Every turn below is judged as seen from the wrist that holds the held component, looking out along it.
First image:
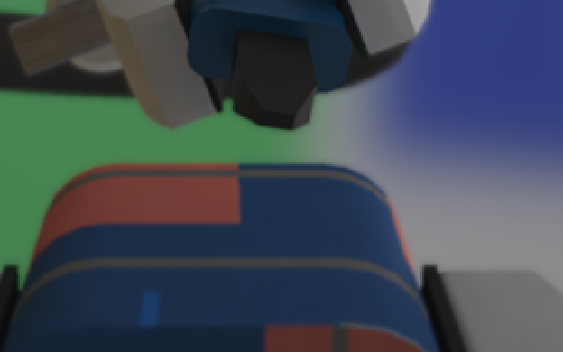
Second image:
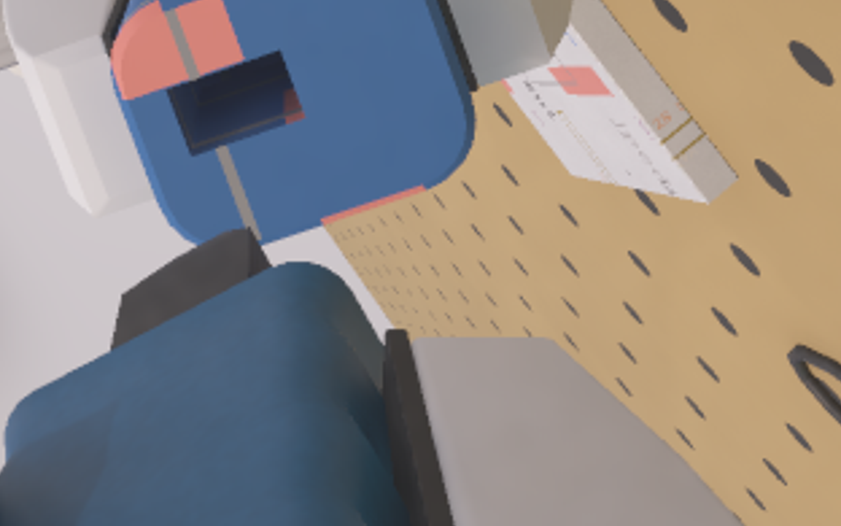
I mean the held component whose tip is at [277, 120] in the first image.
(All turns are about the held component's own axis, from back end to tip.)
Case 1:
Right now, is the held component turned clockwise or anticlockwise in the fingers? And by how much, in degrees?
30 degrees anticlockwise
